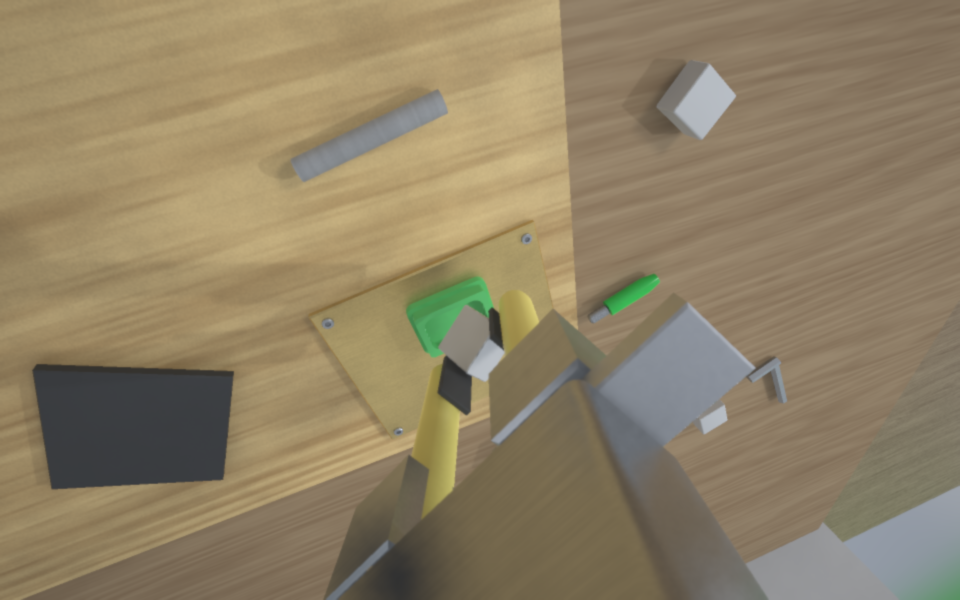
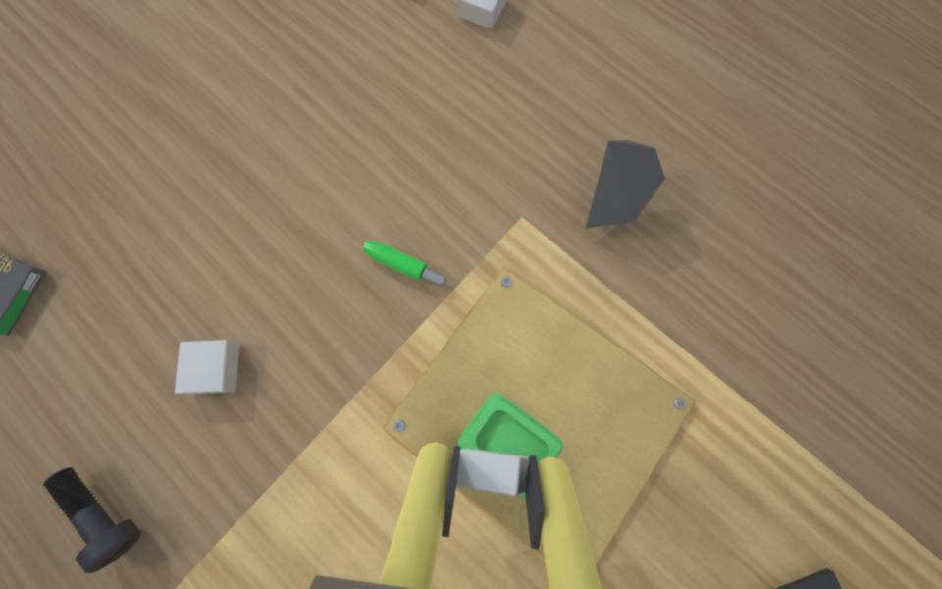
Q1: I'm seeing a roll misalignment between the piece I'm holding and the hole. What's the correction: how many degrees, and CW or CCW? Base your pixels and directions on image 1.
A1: 30° CW
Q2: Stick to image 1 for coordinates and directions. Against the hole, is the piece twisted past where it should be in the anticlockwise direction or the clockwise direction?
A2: anticlockwise
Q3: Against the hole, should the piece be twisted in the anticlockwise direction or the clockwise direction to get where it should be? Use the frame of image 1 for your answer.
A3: clockwise
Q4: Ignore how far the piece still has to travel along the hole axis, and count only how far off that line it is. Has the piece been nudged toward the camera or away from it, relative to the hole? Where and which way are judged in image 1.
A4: Toward it
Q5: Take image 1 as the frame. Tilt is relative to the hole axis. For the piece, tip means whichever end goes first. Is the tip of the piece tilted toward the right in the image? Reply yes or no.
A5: no
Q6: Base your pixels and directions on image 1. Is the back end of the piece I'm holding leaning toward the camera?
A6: Yes.
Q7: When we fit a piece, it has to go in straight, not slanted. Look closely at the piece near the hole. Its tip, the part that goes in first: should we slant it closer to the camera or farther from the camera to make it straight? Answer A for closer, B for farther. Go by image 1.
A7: A
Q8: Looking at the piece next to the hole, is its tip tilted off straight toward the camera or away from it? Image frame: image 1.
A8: Its tip is tilted off away from the camera.
